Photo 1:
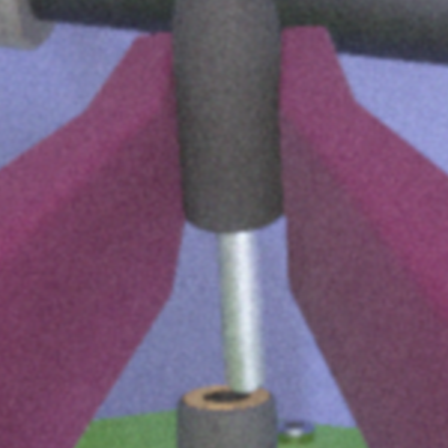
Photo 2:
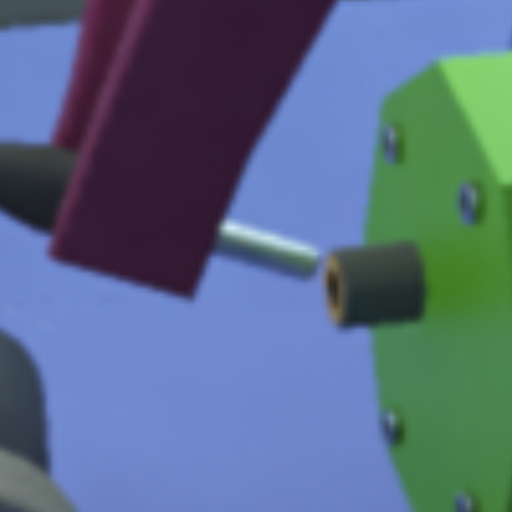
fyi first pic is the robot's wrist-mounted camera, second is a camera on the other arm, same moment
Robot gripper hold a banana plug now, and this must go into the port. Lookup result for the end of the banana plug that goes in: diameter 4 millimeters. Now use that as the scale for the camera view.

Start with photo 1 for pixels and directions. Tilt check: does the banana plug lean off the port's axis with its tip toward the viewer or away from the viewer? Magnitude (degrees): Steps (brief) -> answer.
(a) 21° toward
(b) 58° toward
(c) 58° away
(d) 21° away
If it were straight, the banana plug would be seen about 76° from end-on
It's seen about 55° from end-on
Its back end leans 76 - 55 = 21° toward the viewer, so its tip points away from the viewer
Final answer: d
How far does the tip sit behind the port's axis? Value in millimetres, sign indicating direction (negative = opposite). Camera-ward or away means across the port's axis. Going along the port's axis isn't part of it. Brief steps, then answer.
Photo 1: tip at (245, 383), port at (226, 396)
Photo 2: tip at (314, 266), port at (333, 289)
Let g be the gap along the axis, d the offset away from photo 1's camera, and s the offset to the right in photo 1
s ≈ 1.8 mm
In photo 1 it looks 1.1 mm out along the axis: 0.97 g + 0.25 d = 1.1
In photo 2 it looks -2.8 mm across the axis (down is positive): 0.97 d - 0.23 s = -2.8
Solving: g = 1.8 mm, d = -2.5 mm
Final answer: -2.5
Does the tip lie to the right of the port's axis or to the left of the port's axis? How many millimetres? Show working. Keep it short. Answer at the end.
Tip at (245, 383), port at (226, 396)
Gap along the axis ≈ 1.7 mm
Pushed straight in, it lands at (245, 403)
Its miss has a component of 19.2 px to the right
Scale that way ≈ 10.45 px/mm
Offset = 19.2 / 10.45 = 1.8 mm
Final answer: 1.8 mm right
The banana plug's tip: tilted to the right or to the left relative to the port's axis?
right
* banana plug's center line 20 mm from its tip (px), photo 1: (234, 187)
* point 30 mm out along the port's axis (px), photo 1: (224, 80)
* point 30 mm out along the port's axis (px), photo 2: (81, 313)
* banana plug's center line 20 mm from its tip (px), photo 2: (158, 220)
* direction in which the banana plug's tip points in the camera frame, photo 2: [0.94, 0.25, 0.23]
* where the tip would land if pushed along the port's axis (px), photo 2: (328, 265)
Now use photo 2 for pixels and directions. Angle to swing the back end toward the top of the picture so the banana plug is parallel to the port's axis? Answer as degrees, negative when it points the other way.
-21
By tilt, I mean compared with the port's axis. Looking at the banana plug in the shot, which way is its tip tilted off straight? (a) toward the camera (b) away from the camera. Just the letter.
b
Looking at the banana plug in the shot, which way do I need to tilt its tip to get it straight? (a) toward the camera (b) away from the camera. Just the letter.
a
